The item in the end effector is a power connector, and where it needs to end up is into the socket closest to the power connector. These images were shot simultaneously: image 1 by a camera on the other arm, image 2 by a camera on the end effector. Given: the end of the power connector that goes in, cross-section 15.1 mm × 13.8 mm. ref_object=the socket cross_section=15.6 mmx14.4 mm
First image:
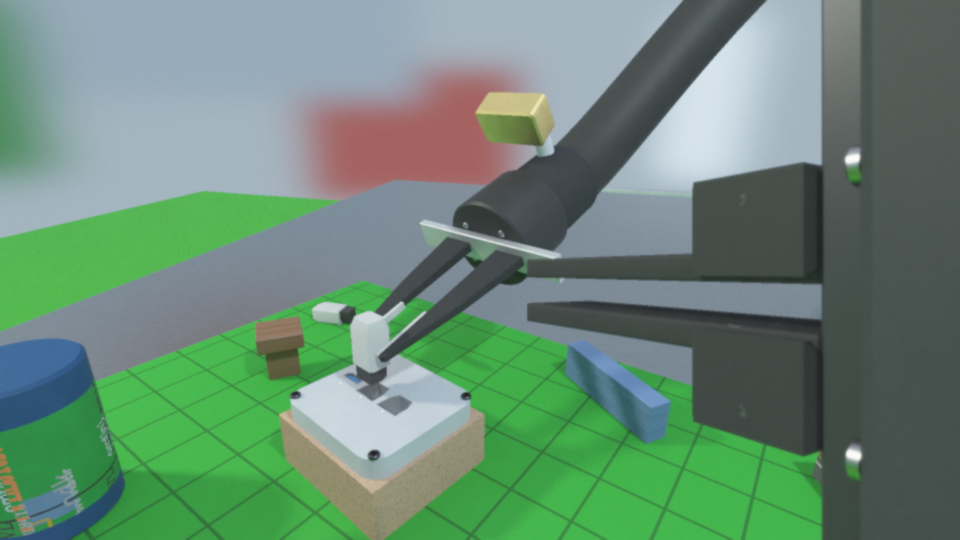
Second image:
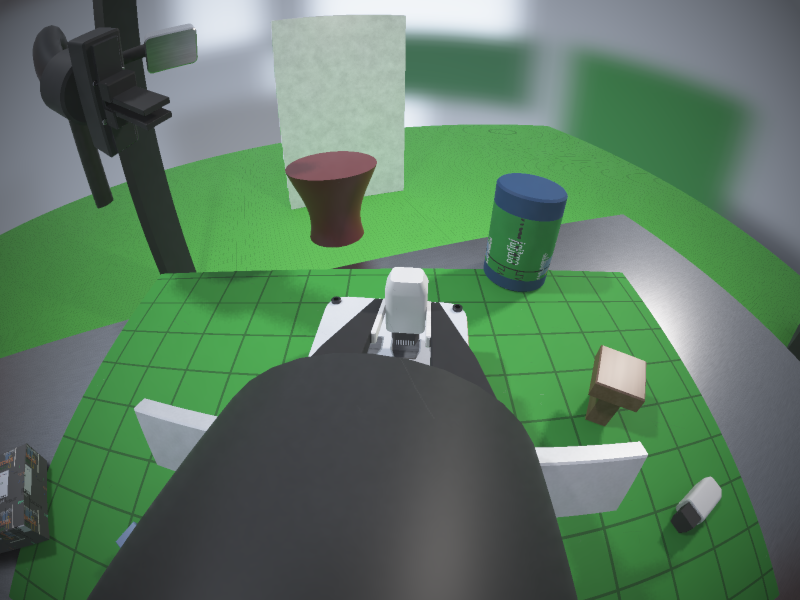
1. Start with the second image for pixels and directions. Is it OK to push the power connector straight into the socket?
Yes. It's lined up and straight, so push it straight in.
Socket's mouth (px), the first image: (374, 390)
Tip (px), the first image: (373, 377)
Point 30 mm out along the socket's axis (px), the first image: (371, 348)
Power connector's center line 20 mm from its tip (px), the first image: (371, 349)
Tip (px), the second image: (405, 336)
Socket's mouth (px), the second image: (405, 348)
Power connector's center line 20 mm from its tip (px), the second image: (406, 308)
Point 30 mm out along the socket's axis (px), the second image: (406, 308)
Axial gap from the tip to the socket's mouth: 10 mm
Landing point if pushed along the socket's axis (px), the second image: (405, 348)
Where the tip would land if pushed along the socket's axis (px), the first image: (374, 390)
